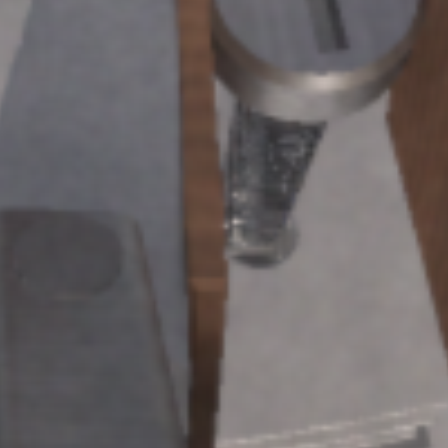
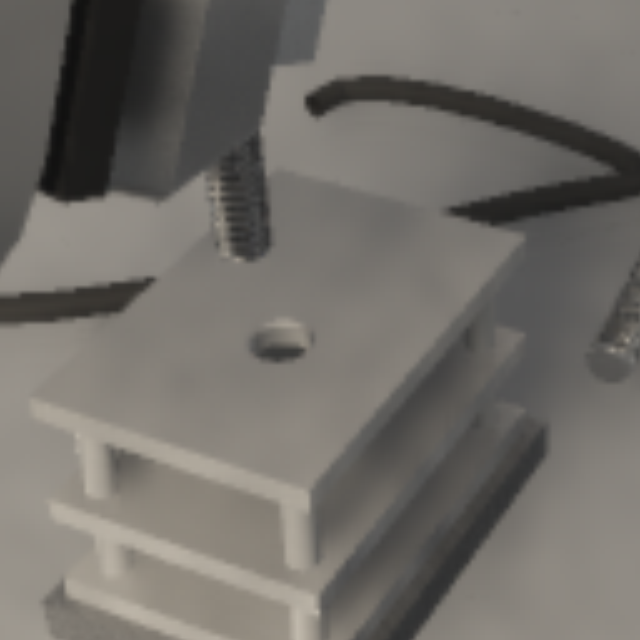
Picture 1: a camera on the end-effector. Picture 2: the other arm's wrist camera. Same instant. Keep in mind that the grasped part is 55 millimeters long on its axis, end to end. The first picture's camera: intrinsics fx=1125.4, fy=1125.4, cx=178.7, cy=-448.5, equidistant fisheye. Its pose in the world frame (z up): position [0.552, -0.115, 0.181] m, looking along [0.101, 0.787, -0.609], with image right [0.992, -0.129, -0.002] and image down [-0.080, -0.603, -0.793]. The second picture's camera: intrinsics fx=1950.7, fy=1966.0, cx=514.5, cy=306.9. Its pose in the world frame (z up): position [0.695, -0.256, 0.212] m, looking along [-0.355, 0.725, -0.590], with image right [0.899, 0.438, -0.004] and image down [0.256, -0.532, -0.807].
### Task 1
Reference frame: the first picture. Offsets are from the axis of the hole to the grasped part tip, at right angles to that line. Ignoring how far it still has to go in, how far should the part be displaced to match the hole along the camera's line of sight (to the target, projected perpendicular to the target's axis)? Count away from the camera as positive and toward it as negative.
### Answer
+3.6 mm
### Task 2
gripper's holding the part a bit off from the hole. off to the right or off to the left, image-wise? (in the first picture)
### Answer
to the left
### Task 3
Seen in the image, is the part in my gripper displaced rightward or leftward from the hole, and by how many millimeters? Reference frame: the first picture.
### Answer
Leftward, 1.3 mm
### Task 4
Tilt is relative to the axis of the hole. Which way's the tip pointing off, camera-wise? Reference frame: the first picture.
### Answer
Away from the camera.
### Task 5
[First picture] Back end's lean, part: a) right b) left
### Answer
a
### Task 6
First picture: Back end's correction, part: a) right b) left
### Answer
b
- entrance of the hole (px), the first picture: (259, 233)
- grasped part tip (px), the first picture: (250, 214)
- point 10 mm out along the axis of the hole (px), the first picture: (264, 207)
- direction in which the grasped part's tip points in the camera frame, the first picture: [-0.03, 0.77, 0.64]
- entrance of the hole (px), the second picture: (280, 340)
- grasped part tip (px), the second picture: (244, 246)
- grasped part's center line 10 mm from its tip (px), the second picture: (237, 186)
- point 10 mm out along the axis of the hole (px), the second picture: (275, 283)
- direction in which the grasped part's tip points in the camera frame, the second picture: [0.00, 0.78, 0.63]
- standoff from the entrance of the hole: 17.3 mm
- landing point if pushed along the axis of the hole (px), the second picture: (254, 348)
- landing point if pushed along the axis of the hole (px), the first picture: (243, 258)
